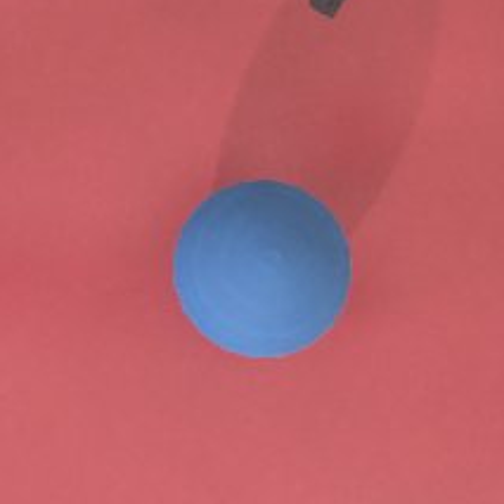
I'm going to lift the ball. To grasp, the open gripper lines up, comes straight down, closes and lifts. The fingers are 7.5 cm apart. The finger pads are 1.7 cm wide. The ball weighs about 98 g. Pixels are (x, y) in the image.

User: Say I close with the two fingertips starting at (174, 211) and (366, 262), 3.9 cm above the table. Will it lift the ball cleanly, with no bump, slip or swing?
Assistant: Yes.
